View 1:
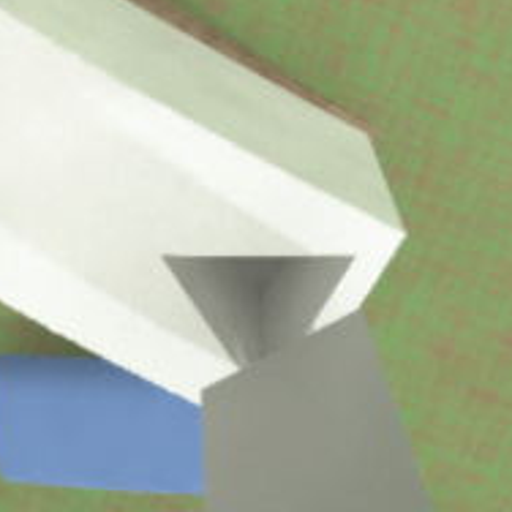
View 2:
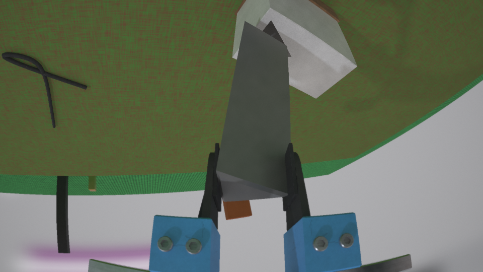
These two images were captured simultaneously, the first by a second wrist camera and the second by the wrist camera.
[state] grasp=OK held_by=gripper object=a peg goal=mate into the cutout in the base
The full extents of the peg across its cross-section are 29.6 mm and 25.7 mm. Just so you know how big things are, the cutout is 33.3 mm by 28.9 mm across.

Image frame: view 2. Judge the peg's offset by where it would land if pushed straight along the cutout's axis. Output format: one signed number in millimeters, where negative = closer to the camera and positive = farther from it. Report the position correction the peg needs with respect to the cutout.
10.1

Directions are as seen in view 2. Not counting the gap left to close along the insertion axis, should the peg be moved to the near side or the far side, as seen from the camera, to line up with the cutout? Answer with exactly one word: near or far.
far

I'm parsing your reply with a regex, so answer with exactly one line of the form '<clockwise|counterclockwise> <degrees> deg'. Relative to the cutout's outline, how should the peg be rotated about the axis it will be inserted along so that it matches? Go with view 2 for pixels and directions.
clockwise 30 deg

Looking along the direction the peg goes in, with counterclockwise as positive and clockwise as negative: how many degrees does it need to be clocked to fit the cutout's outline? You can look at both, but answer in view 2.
-30°

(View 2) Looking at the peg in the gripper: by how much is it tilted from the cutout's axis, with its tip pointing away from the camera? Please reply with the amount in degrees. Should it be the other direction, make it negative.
3
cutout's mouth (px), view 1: (259, 306)
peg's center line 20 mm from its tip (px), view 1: (319, 451)
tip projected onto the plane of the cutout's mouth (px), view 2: (258, 32)

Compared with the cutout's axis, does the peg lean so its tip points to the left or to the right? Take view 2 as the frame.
right

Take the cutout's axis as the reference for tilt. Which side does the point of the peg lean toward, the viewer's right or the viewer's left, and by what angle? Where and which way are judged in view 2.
The viewer's right, 3°
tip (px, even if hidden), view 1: (304, 382)
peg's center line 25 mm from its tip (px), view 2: (256, 68)
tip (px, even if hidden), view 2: (258, 42)
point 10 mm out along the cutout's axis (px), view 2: (269, 53)
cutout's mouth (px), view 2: (268, 44)
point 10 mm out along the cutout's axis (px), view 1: (259, 332)
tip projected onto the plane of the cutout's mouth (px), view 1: (302, 353)
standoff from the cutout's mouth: 10.6 mm

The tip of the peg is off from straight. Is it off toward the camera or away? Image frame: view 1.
toward

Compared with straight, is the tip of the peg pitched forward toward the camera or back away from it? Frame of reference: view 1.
The tip is pitched forward toward the camera.

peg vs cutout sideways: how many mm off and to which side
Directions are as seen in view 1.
7.0 mm, right

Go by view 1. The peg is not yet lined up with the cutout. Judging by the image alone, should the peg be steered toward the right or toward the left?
Toward the left
